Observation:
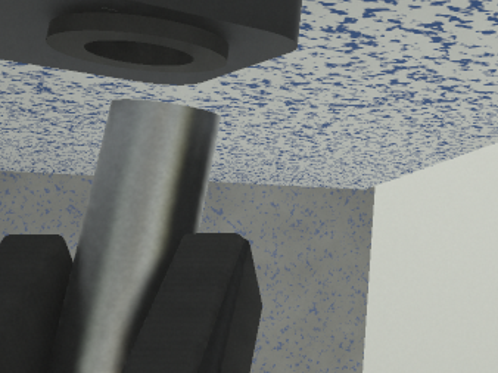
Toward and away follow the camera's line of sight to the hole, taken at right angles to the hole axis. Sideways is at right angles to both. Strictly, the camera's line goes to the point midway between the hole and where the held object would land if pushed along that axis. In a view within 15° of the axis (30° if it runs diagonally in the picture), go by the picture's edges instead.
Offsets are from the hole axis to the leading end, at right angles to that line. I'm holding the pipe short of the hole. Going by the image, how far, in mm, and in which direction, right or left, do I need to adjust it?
5.9 mm, left
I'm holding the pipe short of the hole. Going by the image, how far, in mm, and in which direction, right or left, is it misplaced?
5.9 mm, right
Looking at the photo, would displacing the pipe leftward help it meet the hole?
Yes
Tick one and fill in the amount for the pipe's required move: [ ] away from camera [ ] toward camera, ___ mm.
Away from camera, 9.6 mm
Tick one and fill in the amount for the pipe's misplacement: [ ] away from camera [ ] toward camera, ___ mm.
Toward camera, 9.6 mm
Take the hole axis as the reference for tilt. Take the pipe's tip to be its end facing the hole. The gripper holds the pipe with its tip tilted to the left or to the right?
The tip is tilted to the right.
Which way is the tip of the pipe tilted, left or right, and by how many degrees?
Right, 3.1 degrees
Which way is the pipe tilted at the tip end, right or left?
Right
